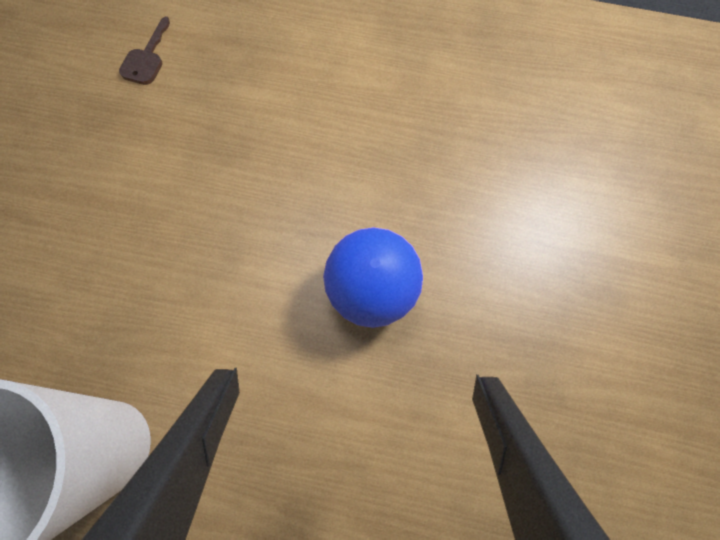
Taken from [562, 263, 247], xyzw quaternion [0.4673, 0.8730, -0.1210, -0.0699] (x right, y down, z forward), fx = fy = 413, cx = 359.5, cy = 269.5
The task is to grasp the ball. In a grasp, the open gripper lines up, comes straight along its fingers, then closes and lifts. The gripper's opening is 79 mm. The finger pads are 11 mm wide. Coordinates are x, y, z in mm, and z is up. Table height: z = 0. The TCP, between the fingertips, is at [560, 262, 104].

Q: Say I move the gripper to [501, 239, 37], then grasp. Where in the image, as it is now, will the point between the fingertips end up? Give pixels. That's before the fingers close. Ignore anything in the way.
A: [382, 263]

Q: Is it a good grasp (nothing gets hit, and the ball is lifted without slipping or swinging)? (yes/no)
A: yes
